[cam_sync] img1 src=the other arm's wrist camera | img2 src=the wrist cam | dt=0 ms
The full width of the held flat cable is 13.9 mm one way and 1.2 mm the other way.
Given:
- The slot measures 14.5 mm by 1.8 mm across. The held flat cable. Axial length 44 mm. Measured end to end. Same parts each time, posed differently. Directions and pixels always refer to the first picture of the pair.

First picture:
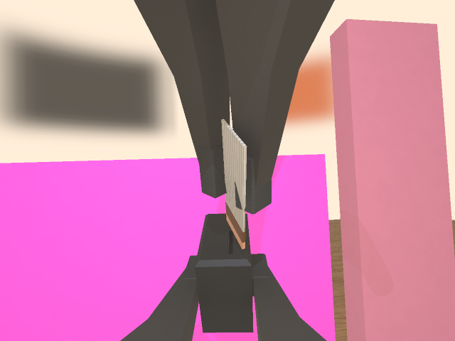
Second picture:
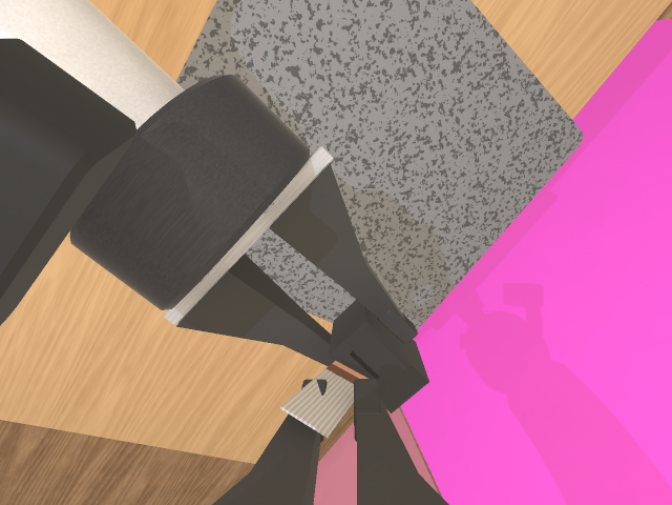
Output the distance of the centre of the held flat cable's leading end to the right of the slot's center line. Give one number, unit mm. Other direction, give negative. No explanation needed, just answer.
+2
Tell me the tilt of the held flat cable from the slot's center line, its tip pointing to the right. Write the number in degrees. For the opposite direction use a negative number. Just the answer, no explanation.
-0.6
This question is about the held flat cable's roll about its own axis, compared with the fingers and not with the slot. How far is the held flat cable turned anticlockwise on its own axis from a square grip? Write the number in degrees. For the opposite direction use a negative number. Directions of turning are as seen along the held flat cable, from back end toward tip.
-24.9
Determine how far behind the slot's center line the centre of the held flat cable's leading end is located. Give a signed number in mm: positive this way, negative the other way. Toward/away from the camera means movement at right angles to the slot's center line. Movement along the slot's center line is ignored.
-5
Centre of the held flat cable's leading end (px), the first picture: [235, 233]
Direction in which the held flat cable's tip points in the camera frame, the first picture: [0.03, 0.75, 0.66]
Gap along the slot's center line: 7 mm

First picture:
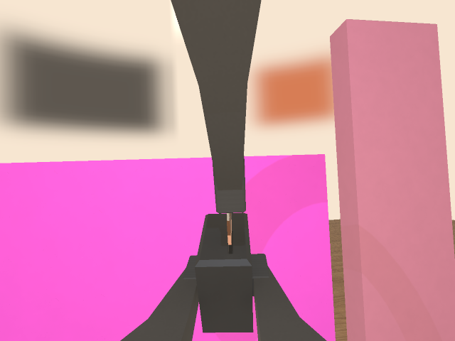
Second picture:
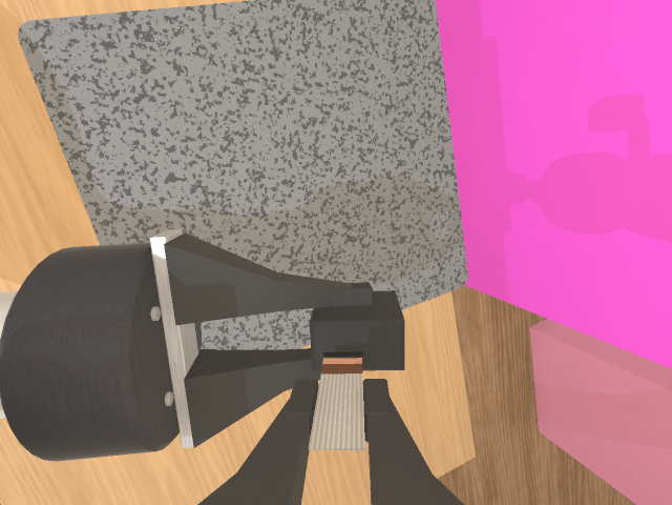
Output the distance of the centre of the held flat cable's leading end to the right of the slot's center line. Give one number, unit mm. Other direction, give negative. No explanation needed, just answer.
0
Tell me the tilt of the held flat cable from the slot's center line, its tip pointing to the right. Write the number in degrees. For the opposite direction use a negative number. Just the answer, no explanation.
0.0
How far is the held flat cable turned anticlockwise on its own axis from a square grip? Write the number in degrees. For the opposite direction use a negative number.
0.0
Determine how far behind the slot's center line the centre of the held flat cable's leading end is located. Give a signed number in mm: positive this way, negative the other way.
0
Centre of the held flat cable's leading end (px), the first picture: [230, 233]
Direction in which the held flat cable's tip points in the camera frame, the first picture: [0.05, 0.93, 0.36]
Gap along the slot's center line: 4 mm

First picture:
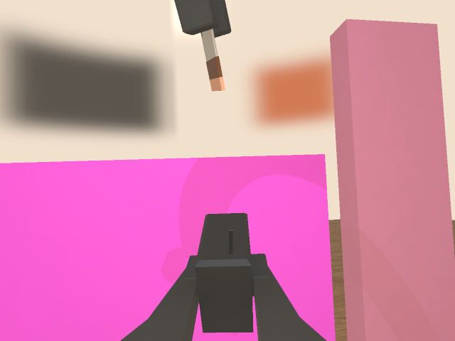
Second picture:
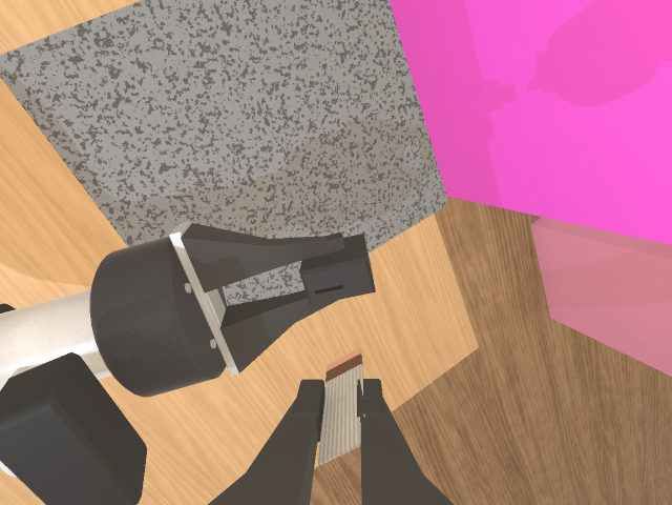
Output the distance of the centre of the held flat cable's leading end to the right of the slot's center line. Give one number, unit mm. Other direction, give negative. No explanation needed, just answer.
-1
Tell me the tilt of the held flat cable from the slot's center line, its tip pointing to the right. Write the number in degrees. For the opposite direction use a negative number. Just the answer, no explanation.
+8.0
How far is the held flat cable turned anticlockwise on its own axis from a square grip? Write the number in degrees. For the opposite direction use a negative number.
+29.3
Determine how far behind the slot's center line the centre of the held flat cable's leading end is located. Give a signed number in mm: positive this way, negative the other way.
+8
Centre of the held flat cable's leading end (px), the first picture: [218, 90]
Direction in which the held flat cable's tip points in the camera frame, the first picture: [0.19, 0.92, 0.34]
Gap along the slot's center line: 56 mm

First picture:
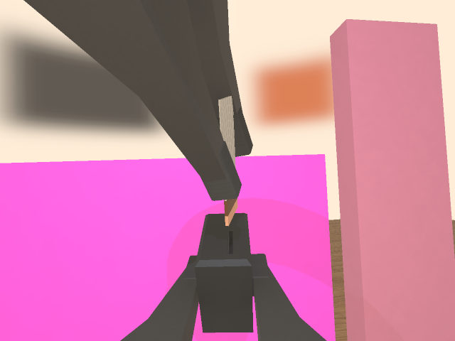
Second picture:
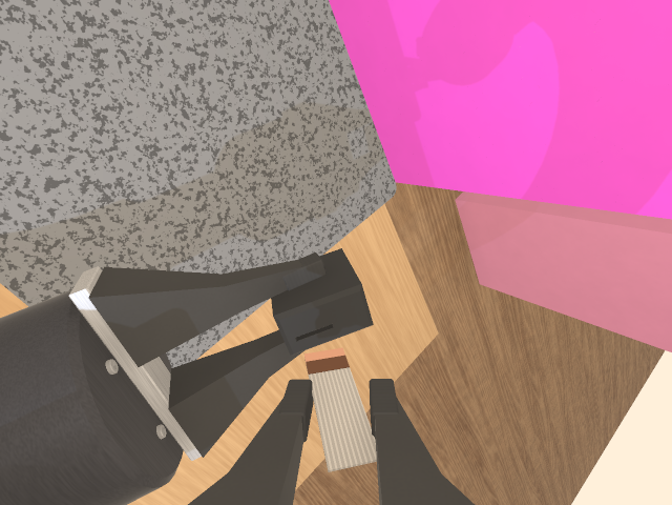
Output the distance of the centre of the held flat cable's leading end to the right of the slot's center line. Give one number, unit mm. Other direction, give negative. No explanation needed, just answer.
+1
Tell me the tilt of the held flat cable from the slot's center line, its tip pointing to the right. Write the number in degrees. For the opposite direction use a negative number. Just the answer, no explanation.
-0.1
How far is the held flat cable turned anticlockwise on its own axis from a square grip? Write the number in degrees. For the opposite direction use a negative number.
-1.7
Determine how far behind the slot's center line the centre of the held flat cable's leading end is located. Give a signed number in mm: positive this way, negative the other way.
+1
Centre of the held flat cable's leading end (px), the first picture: [231, 215]
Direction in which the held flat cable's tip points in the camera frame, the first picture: [0.05, 0.93, 0.36]
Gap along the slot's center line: 11 mm
